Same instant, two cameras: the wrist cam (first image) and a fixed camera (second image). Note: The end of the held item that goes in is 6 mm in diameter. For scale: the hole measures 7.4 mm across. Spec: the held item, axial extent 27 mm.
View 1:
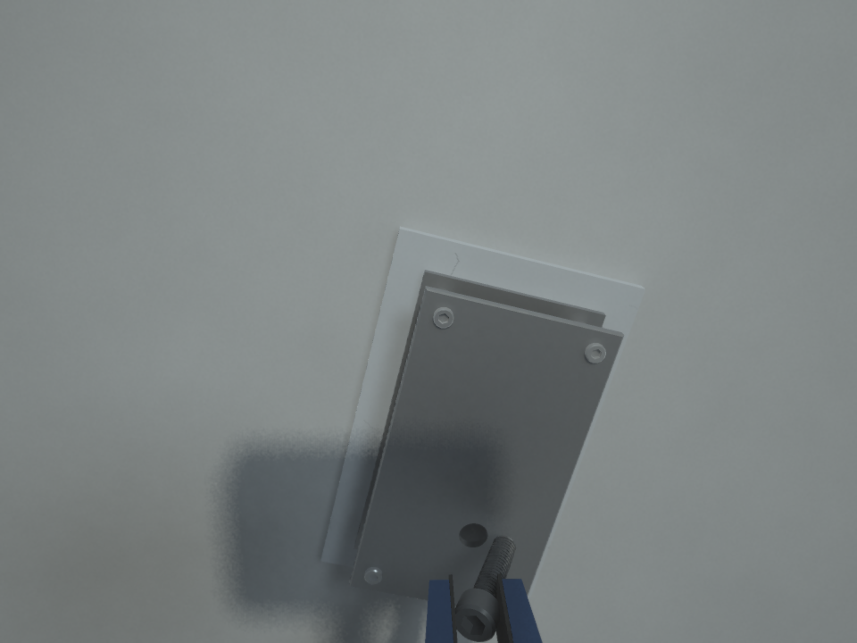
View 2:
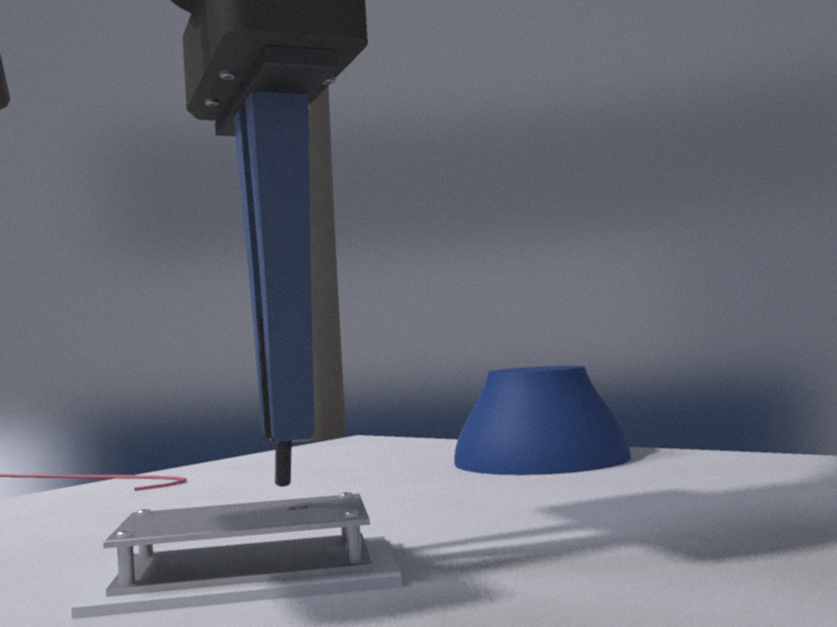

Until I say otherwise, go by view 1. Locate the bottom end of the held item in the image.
[504, 545]

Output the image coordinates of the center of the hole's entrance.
[473, 535]

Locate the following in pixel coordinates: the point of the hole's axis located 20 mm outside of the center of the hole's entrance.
[480, 592]

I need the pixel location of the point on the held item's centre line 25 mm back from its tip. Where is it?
[475, 617]

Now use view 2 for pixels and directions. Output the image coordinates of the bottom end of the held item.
[282, 482]

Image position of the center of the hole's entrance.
[298, 507]

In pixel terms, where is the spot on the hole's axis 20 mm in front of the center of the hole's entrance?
[295, 451]

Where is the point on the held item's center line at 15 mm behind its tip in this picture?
[283, 445]

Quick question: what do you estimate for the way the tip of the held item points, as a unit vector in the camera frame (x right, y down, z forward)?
[-0.07, 0.94, 0.33]

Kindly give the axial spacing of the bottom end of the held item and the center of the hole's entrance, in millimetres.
8.4 mm

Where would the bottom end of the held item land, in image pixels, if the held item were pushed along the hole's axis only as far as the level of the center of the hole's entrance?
[284, 506]

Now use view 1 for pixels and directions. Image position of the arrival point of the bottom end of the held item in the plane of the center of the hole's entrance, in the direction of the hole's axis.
[500, 523]

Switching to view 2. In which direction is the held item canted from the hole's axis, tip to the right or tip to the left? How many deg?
Left, 4°

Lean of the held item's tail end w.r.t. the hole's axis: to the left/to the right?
Right

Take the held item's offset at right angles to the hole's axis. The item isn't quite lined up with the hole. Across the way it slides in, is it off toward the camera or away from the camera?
away

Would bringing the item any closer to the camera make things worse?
No

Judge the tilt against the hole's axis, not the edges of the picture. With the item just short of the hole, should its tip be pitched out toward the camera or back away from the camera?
Out toward the camera

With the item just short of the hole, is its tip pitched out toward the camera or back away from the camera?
Back away from the camera

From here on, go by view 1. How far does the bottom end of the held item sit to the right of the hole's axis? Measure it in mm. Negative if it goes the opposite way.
7.4

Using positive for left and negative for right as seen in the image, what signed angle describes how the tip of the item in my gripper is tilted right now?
-21°

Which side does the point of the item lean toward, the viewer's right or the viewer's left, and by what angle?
The viewer's right, 21°
